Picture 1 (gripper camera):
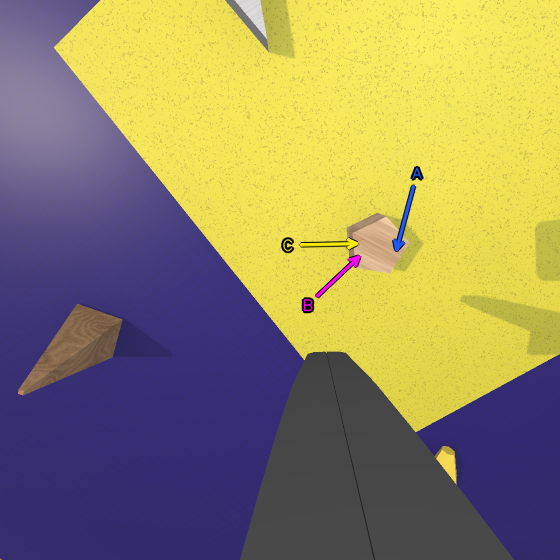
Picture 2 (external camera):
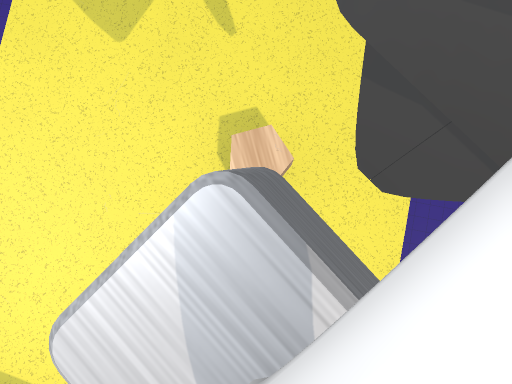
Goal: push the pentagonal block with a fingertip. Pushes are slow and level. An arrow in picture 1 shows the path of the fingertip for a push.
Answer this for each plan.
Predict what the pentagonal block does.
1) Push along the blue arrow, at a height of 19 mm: It slides, and turns clockwise by about 30° (seen from above).
